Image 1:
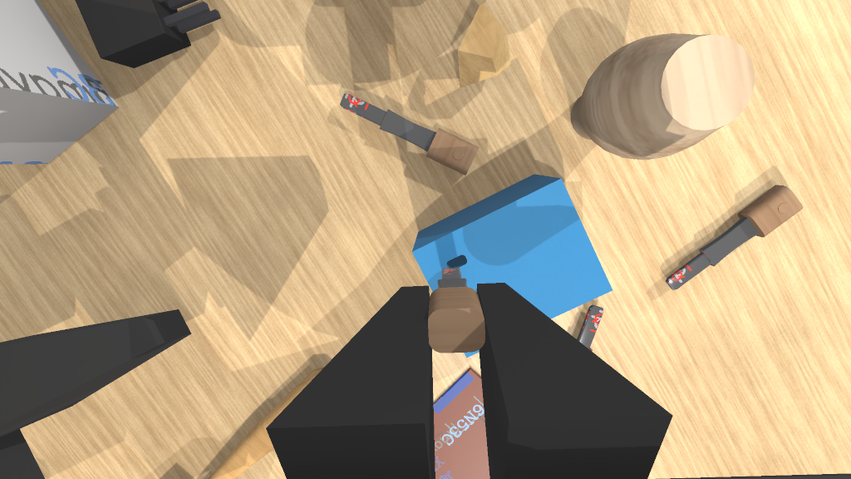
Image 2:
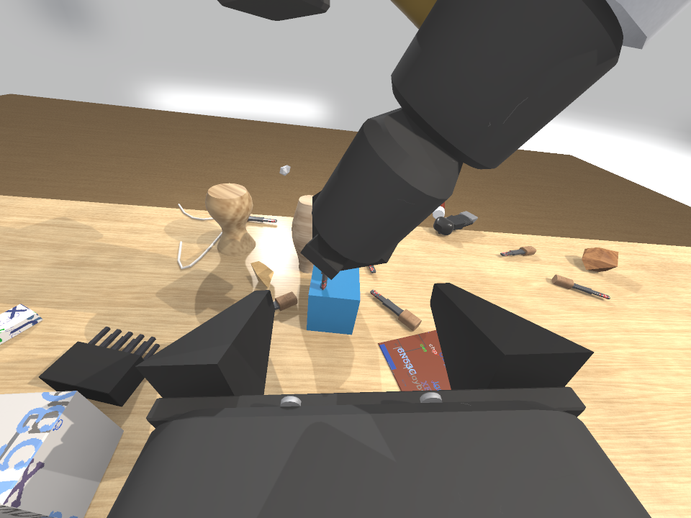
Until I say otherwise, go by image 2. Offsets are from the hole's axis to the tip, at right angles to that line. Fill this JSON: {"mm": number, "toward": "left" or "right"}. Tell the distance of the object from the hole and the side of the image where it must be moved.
{"mm": 1.2, "toward": "left"}
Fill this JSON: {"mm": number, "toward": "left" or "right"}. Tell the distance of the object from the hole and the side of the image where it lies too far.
{"mm": 1.2, "toward": "right"}
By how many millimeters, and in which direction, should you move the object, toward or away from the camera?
2.5 mm away from the camera
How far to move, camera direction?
2.5 mm away from the camera.
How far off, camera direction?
2.5 mm too close to the camera.
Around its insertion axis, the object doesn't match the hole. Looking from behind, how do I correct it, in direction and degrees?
Counter-clockwise by 24°
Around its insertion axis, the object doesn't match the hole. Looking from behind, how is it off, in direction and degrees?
Clockwise by 24°
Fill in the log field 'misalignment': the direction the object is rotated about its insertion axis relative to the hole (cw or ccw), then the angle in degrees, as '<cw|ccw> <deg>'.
cw 24
